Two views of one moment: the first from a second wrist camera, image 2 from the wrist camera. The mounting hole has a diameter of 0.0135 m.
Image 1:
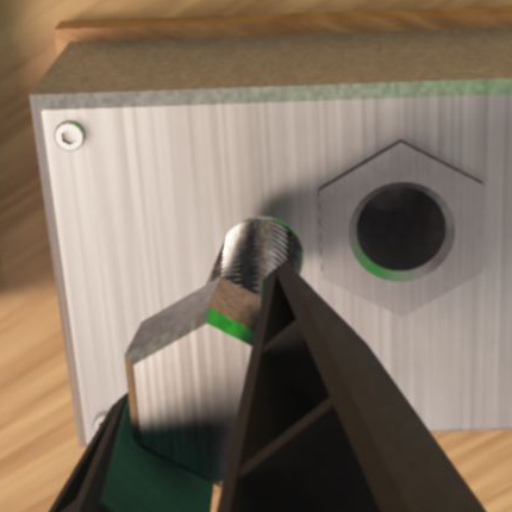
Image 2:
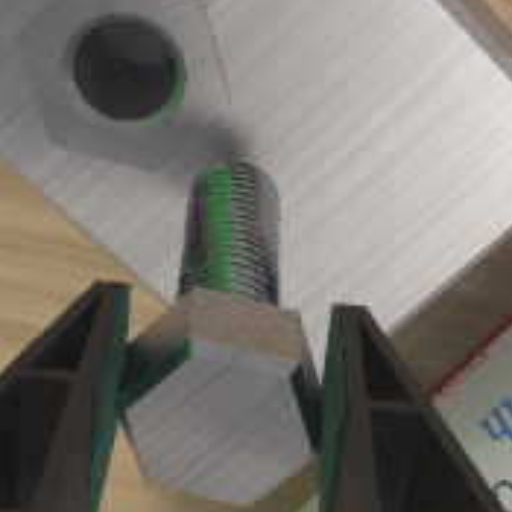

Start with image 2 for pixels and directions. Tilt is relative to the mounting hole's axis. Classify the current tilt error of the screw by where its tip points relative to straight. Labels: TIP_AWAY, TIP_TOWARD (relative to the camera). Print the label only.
TIP_TOWARD
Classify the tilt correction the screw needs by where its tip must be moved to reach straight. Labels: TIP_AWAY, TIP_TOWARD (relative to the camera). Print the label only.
TIP_AWAY
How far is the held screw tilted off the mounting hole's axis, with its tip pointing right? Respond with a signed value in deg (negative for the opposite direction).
-2
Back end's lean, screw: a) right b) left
a
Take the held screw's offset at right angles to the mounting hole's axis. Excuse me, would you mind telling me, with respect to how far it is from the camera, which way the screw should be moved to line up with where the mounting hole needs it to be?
Nearer the camera
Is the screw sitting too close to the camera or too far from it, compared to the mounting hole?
Too far
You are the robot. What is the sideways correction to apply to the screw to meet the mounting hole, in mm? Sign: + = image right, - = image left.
-17.3 mm
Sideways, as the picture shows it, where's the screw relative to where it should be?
Too far right
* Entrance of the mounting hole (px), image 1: [401, 232]
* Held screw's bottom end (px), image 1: [263, 253]
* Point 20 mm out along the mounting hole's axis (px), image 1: [412, 287]
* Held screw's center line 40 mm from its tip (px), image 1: [225, 368]
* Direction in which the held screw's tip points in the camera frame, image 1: [0.05, -0.38, 0.93]
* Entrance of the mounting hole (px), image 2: [124, 73]
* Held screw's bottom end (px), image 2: [235, 200]
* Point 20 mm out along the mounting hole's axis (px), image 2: [104, 124]
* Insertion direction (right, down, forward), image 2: [-0.03, -0.43, 0.90]
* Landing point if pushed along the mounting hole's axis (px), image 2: [237, 181]
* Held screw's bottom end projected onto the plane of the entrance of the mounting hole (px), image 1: [264, 237]
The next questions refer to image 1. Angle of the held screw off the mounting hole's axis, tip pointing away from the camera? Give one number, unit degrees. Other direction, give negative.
4
